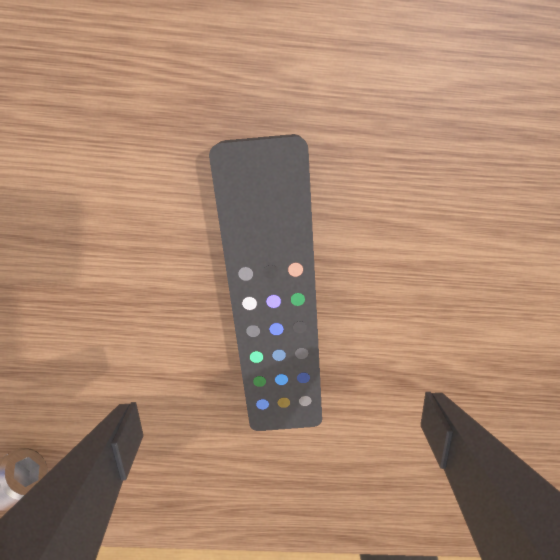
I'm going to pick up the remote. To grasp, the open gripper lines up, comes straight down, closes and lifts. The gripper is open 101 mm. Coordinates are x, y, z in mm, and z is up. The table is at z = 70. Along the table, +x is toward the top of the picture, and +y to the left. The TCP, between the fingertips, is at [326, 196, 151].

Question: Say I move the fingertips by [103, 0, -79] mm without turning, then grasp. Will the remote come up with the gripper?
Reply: No.

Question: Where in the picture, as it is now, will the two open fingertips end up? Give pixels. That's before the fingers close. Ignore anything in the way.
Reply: [161, 105] and [392, 98]

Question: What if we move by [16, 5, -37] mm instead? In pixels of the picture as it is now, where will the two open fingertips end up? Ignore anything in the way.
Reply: [150, 328] and [386, 319]

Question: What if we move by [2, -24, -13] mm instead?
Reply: [212, 388] and [471, 379]
